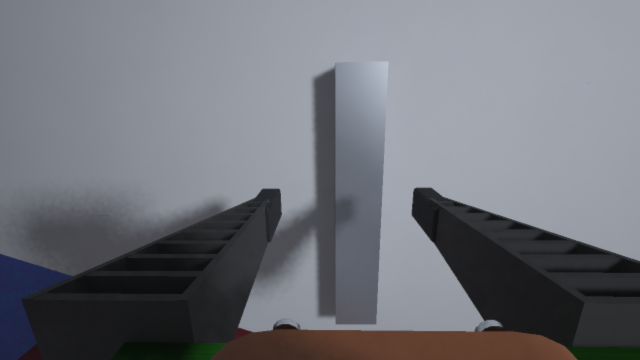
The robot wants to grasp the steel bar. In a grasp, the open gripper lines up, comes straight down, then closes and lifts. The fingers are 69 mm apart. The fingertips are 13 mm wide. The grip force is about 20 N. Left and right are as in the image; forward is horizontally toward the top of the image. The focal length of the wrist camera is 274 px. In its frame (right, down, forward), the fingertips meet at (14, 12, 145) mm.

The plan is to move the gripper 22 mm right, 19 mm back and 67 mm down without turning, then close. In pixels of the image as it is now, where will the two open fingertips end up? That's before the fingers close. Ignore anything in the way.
(324, 196) and (412, 196)

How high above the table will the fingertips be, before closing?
8 mm

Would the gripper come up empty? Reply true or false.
false

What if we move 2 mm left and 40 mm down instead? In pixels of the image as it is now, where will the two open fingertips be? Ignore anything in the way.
(288, 182) and (391, 181)
